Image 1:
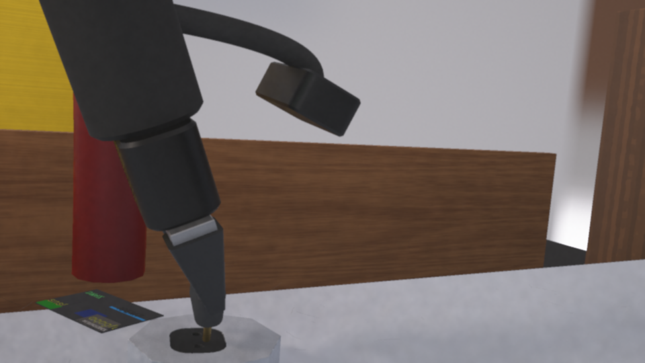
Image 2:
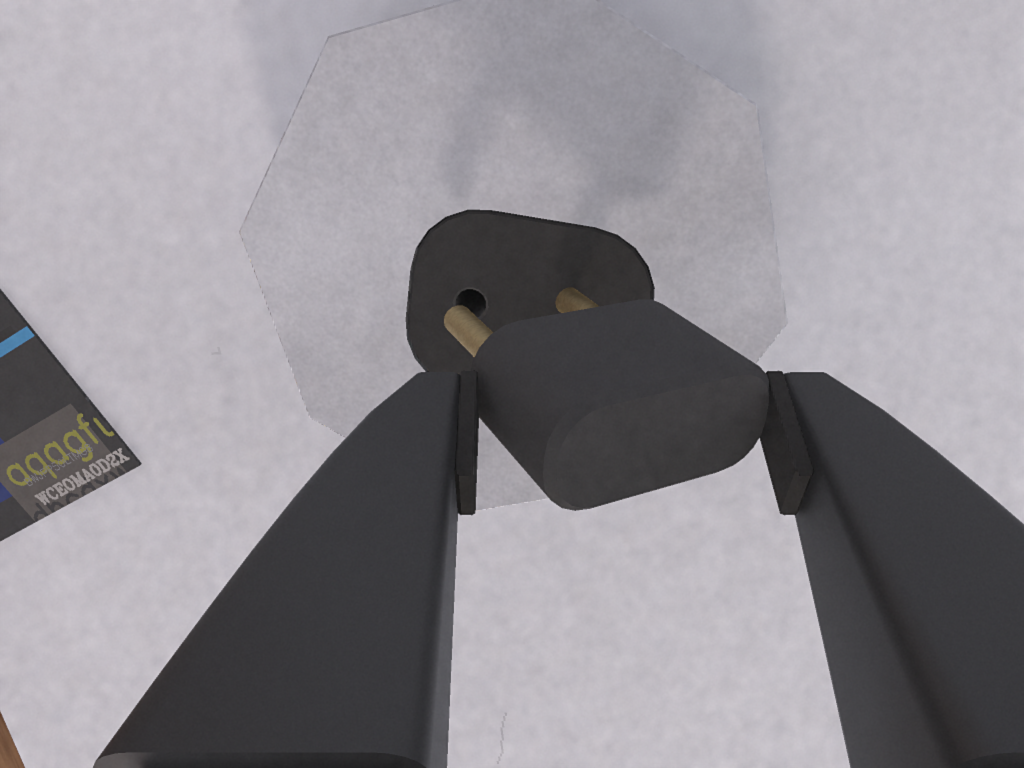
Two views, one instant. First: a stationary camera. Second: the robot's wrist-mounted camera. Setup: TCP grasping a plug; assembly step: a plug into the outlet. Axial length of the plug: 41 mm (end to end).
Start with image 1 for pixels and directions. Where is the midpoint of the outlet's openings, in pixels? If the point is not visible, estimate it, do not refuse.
x=197, y=339
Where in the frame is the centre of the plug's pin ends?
x=203, y=326
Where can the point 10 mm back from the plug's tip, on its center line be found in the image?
x=204, y=315
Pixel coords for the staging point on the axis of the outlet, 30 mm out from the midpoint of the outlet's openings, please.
x=200, y=290
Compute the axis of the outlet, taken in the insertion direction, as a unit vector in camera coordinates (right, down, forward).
[-0.08, 0.99, 0.12]
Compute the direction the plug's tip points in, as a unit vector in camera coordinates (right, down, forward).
[-0.18, 0.76, 0.62]
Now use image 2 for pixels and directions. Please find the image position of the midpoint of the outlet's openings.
x=527, y=314
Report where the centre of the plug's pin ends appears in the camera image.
x=512, y=308
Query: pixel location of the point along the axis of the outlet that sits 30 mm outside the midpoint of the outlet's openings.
x=508, y=388
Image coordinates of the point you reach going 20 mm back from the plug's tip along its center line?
x=577, y=363
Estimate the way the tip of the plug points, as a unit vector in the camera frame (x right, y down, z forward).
[-0.44, -0.45, 0.78]
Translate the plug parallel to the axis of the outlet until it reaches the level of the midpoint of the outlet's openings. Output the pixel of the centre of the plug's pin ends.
x=517, y=293
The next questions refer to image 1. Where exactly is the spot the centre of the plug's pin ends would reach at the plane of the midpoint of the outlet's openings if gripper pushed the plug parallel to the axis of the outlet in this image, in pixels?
x=202, y=338
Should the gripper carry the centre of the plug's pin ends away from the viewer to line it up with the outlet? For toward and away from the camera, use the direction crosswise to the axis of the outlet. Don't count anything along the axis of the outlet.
no
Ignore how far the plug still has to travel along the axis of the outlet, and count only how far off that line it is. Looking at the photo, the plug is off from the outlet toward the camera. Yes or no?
No
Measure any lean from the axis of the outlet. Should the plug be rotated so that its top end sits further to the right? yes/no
no
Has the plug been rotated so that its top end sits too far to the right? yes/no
yes
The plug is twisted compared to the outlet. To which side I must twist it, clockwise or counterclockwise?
Clockwise
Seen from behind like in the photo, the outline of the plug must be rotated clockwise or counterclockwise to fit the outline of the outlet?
clockwise
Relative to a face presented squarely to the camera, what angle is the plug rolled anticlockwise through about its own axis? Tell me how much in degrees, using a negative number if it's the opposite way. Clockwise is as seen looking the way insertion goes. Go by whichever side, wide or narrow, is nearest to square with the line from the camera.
14
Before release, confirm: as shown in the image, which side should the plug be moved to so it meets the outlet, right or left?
Left
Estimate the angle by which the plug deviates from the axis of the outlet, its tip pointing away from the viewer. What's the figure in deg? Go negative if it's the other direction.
32
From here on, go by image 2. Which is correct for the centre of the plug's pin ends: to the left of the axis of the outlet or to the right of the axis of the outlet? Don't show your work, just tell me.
left
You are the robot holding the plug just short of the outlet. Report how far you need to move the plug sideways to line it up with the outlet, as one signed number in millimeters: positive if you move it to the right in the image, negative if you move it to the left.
+2.5 mm
